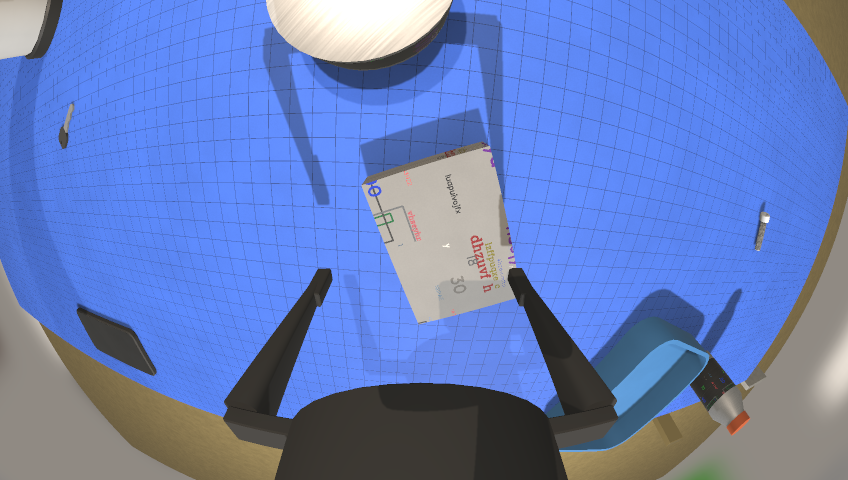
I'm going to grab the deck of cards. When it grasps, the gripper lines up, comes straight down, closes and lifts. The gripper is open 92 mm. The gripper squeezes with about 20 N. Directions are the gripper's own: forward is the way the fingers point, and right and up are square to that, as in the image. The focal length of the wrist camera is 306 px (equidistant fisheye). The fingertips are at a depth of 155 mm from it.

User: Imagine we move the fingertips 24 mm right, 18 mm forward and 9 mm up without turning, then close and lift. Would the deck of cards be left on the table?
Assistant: No.
